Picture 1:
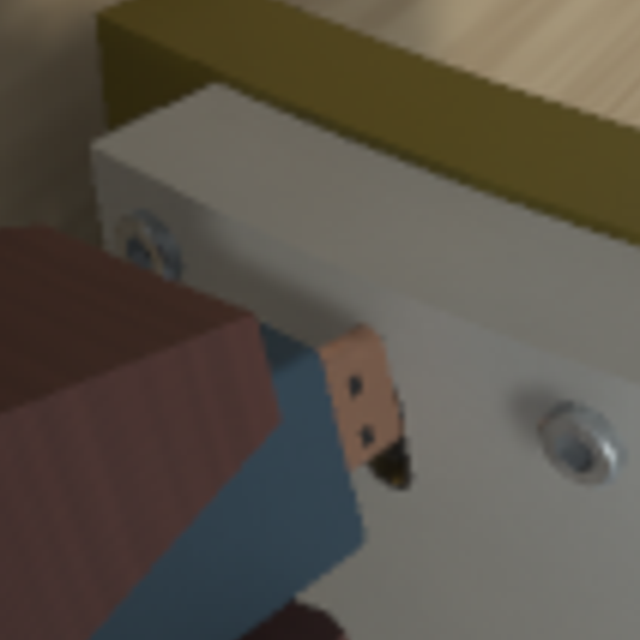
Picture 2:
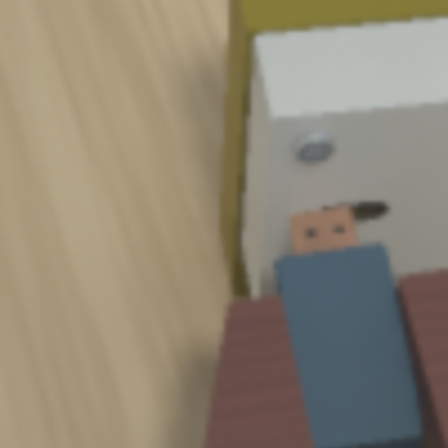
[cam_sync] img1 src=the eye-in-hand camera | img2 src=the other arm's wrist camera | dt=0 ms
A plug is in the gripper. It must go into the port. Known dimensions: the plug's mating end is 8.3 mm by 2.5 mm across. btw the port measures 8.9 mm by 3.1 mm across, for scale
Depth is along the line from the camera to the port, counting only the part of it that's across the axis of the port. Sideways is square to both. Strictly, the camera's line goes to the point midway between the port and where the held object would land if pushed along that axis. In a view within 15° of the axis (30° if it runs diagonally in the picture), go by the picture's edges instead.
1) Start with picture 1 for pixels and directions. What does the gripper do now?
Tilt the plug's rear end 5 degrees toward the bottom of the picture and 4 degrees nearer to the camera, pivoting on its leading end. Roll it 5 degrees clockwise, as seen from its rear end. Shift the plug 2.1 mm toward the bottom of the picture and 3.9 mm further from the camera. Then guide it straight in.
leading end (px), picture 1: (381, 380)
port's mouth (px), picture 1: (380, 427)
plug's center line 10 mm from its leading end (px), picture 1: (272, 451)
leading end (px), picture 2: (320, 213)
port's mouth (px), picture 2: (351, 212)
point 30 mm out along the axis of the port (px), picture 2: (400, 417)
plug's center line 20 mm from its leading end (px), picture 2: (348, 355)
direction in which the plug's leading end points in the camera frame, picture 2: [-0.13, -0.76, 0.64]
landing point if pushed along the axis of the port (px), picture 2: (319, 211)
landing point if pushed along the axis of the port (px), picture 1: (383, 378)
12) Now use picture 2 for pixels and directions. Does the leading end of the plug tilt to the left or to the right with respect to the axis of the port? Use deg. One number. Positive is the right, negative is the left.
1
